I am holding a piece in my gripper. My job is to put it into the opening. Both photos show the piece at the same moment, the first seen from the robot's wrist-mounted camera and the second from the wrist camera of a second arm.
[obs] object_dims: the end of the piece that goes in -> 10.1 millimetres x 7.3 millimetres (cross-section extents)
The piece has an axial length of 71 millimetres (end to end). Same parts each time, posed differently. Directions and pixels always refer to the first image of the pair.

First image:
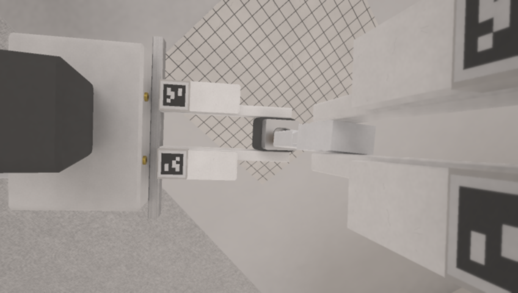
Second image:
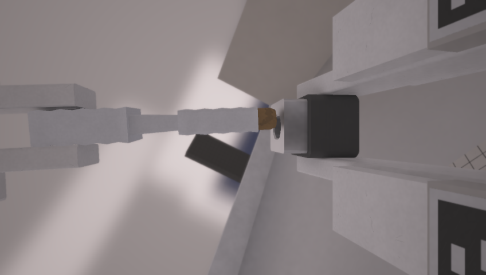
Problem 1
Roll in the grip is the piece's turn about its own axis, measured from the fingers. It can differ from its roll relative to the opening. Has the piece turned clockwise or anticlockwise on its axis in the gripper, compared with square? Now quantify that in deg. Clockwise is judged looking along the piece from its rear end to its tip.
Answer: 4 degrees clockwise
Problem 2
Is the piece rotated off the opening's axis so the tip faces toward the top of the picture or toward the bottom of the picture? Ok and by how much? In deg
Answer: 3 degrees down
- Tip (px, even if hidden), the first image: (280, 140)
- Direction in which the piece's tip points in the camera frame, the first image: [-0.26, -0.01, 0.96]

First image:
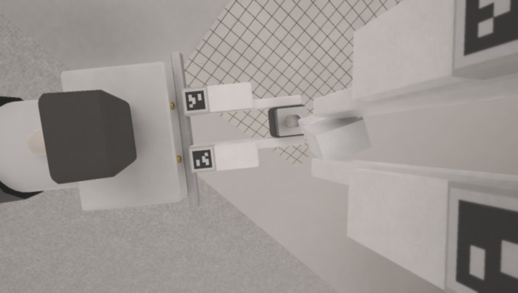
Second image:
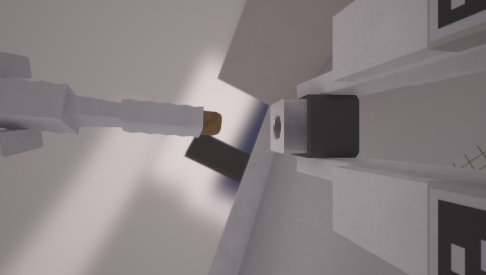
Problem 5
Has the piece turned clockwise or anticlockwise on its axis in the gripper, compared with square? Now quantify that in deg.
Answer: 22 degrees anticlockwise
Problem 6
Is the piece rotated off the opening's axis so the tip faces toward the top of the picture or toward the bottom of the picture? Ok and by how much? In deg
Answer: 5 degrees up
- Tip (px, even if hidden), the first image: (308, 122)
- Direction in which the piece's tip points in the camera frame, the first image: [0.01, -0.17, 0.99]

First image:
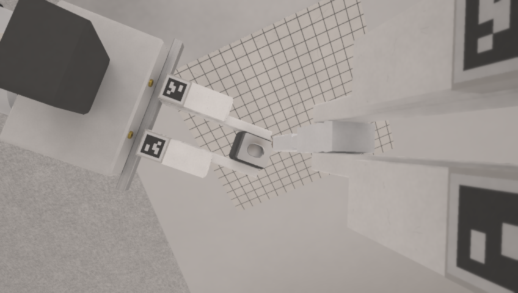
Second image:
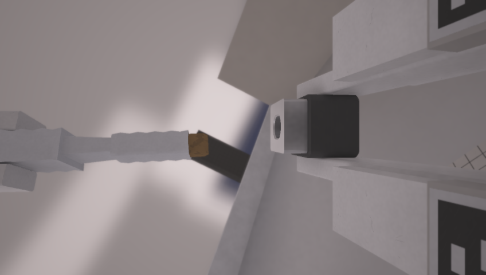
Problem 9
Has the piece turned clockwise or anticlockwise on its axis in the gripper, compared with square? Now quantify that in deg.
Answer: 0 degrees
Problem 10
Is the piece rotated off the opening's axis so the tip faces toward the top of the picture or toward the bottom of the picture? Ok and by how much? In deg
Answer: 2 degrees down
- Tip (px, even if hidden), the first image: (279, 144)
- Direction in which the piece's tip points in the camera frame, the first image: [-0.27, 0.03, 0.96]

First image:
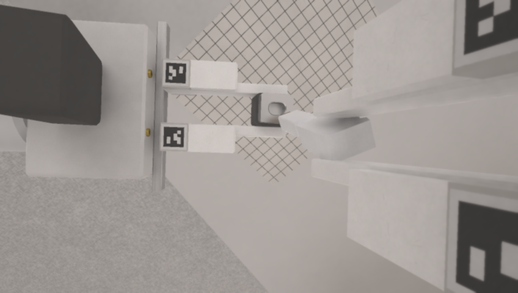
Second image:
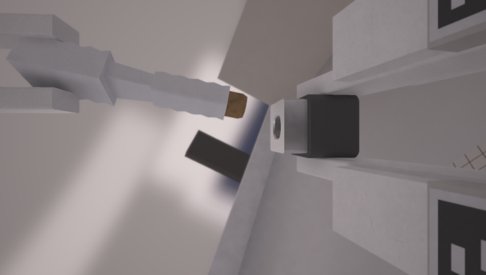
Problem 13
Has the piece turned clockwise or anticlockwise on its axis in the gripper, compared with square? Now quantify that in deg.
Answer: 23 degrees anticlockwise
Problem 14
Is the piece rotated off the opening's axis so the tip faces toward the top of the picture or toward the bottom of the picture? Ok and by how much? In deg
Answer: 10 degrees up
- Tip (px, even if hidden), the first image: (286, 118)
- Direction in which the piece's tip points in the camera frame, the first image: [-0.20, -0.20, 0.96]

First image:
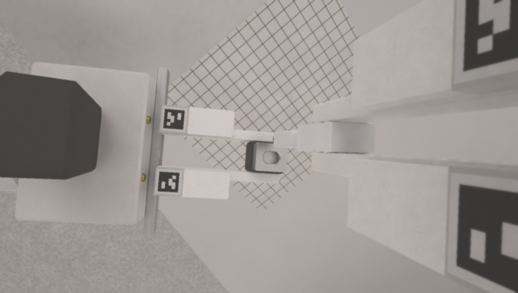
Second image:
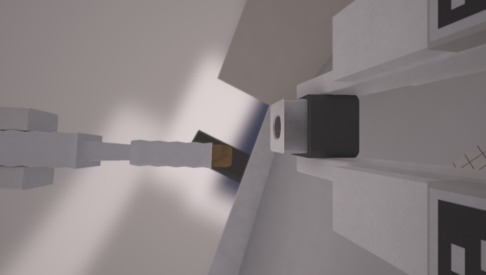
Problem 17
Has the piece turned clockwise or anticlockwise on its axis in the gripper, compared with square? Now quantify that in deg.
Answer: 0 degrees
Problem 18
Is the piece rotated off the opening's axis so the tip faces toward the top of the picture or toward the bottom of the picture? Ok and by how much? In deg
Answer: 3 degrees up
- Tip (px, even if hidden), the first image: (280, 140)
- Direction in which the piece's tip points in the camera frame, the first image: [-0.26, -0.01, 0.96]

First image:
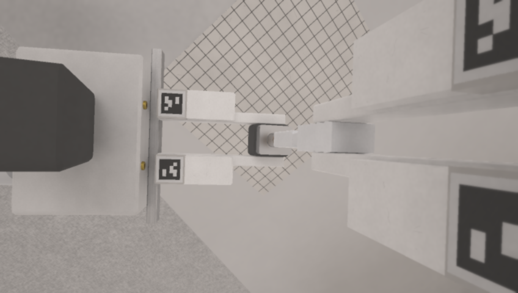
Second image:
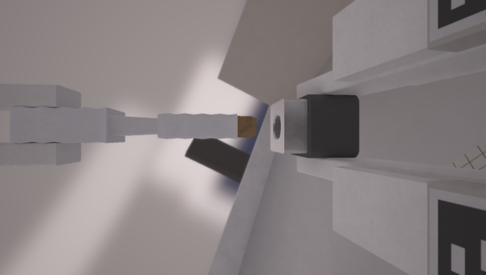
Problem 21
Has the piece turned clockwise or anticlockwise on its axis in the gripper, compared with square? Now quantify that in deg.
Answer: 0 degrees
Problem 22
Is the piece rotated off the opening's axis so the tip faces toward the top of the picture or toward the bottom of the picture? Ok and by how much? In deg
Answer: 0 degrees
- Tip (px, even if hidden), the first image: (280, 140)
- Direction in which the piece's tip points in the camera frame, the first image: [-0.26, -0.01, 0.96]
